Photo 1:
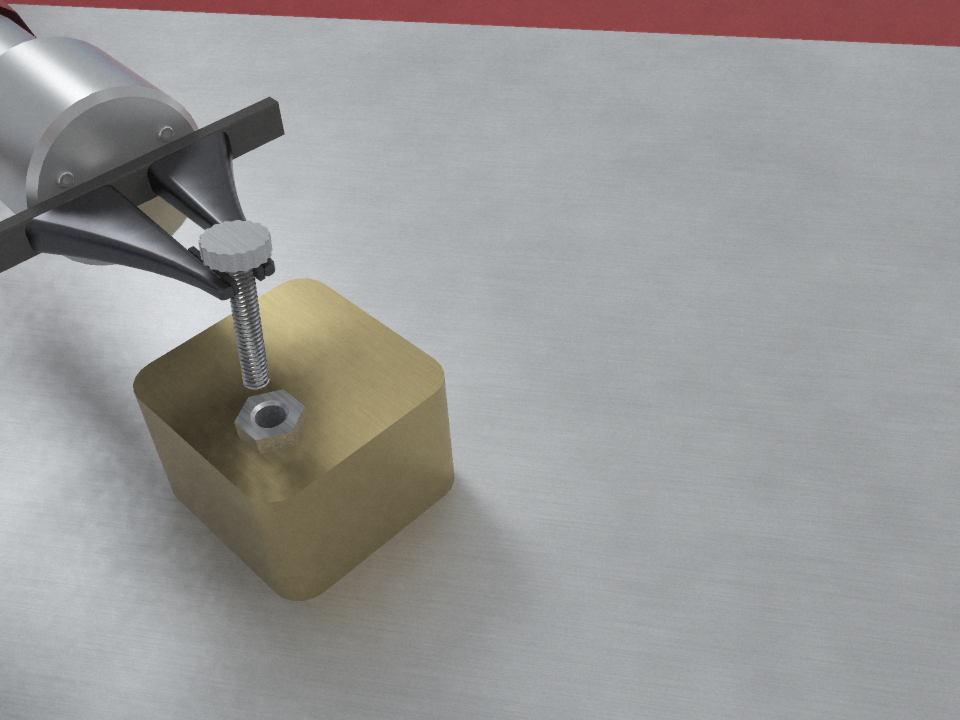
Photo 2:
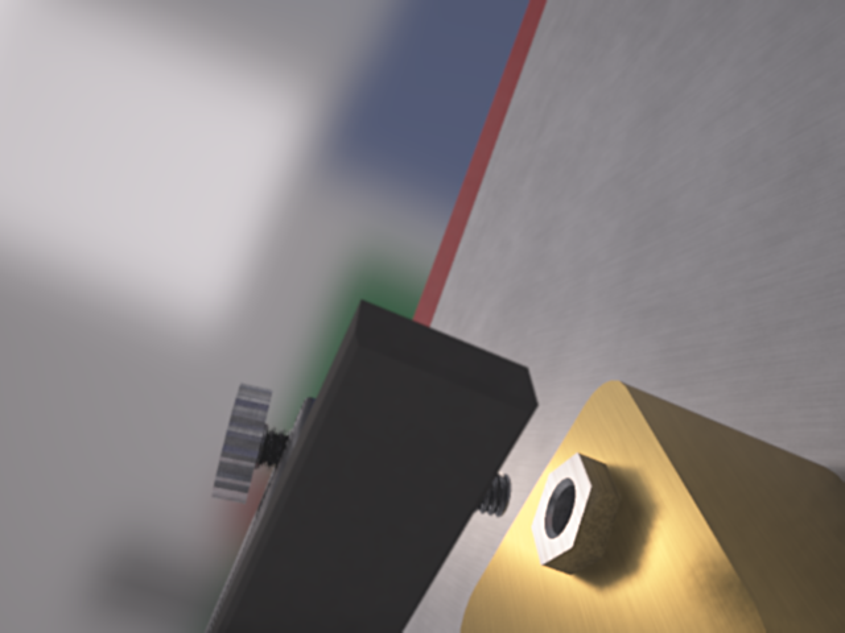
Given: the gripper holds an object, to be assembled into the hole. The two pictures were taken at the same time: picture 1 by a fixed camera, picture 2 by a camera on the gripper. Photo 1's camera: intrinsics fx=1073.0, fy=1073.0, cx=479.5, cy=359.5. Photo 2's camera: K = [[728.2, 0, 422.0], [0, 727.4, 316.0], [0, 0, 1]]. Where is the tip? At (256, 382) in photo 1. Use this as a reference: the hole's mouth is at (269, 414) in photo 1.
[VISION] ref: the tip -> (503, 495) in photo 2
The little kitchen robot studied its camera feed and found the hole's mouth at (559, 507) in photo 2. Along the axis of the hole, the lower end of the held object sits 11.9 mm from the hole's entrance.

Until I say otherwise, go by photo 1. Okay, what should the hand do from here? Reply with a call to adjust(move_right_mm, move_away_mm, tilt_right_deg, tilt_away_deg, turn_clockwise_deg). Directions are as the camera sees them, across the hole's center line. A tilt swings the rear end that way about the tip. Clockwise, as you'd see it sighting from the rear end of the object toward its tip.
adjust(1.3, -2.5, -5, -7, 0)
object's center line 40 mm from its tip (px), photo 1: (238, 266)
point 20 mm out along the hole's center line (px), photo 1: (256, 367)
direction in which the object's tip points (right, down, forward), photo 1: [0.00, 0.81, 0.59]
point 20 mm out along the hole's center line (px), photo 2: (461, 471)
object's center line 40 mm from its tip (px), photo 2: (281, 450)
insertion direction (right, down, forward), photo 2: [0.91, 0.38, 0.17]
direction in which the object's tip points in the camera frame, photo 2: [0.96, 0.23, 0.18]
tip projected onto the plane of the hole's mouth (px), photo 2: (562, 517)
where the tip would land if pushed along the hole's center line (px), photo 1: (263, 409)
